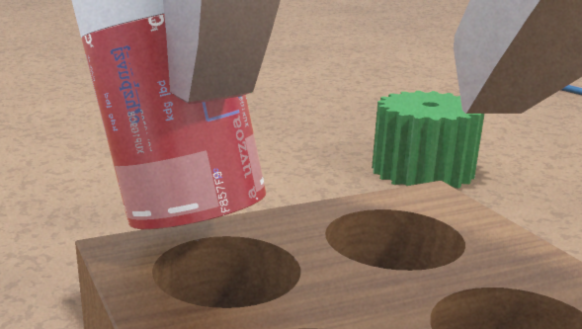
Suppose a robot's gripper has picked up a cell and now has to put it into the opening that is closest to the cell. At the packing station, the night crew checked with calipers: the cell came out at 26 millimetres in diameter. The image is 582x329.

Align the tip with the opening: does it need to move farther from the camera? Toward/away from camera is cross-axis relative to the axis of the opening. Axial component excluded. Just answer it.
No
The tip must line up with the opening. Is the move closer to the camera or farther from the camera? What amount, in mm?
Closer, 9 mm
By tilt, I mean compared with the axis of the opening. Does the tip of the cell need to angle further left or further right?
Further left
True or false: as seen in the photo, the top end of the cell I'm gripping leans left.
True
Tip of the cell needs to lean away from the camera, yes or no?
Yes
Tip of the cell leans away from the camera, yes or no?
No
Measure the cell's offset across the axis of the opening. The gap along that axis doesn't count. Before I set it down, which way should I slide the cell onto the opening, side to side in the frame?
Right
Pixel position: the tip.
(197, 209)
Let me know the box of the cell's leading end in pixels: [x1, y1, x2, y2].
[129, 190, 266, 230]
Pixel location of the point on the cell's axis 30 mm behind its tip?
(160, 46)
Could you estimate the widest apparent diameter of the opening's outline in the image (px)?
148 px
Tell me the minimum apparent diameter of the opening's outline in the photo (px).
72 px
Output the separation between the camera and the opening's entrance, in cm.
13.2 cm
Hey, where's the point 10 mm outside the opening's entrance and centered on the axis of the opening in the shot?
(226, 218)
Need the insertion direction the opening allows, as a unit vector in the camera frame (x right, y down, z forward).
[0.01, 0.90, 0.44]
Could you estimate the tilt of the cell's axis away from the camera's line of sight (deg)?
80°
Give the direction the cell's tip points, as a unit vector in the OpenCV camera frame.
[0.21, 0.95, 0.22]
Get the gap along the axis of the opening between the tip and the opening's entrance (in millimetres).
8 mm
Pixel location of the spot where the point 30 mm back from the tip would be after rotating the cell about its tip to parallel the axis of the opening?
(194, 45)
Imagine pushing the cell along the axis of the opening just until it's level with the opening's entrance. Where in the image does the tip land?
(198, 246)
